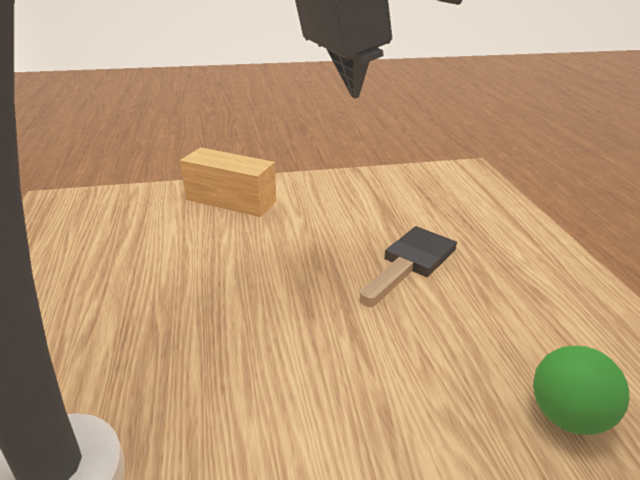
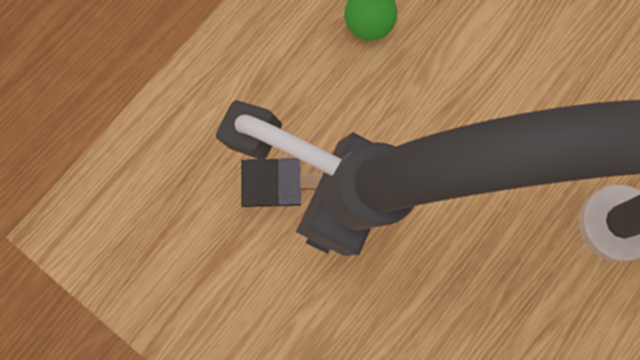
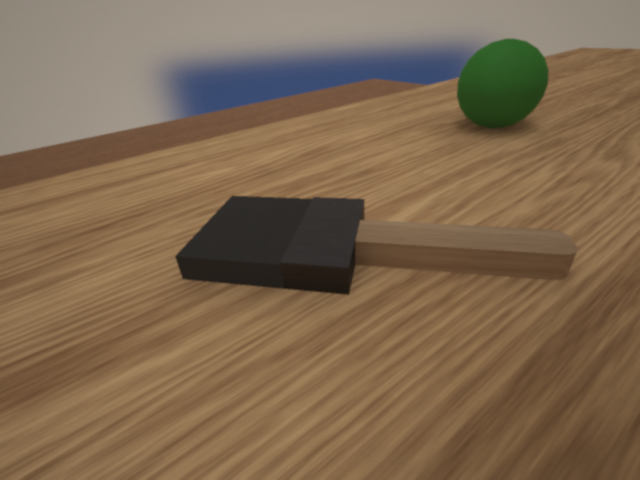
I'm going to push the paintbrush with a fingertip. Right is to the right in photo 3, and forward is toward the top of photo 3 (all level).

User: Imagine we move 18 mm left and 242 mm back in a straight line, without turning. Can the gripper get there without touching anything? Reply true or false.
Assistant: true
